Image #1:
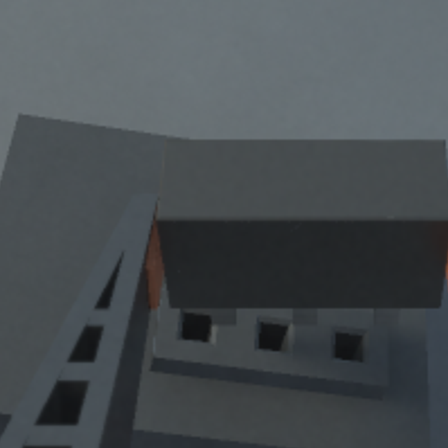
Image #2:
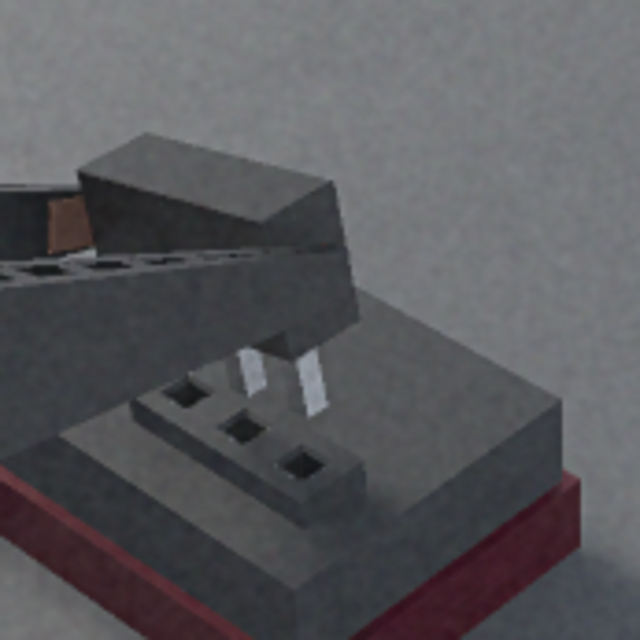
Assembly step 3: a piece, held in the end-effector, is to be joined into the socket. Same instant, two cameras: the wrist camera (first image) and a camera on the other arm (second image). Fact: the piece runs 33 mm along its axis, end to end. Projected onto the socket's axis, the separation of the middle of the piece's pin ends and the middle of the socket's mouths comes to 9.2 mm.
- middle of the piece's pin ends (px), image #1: [305, 314]
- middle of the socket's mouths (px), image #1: [274, 335]
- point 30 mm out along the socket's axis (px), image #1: [311, 231]
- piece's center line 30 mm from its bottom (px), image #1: [305, 191]
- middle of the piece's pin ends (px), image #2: [248, 387]
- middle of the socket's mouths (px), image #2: [244, 426]
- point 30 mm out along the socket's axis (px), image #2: [223, 255]
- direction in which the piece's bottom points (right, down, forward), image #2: [0.14, 0.85, 0.50]
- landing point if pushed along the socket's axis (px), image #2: [254, 438]
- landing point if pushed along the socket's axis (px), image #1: [293, 342]
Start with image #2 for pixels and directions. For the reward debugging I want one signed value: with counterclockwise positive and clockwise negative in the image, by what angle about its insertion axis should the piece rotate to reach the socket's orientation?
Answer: -2°
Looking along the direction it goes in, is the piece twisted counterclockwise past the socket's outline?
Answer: Yes.
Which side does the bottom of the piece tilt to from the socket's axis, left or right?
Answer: right
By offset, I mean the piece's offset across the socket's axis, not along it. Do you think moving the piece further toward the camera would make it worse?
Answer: Yes
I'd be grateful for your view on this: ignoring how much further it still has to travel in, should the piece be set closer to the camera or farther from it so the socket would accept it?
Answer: farther
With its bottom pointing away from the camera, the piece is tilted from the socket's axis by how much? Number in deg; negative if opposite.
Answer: -10
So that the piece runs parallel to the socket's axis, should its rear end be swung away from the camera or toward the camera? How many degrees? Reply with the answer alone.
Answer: toward, 10°
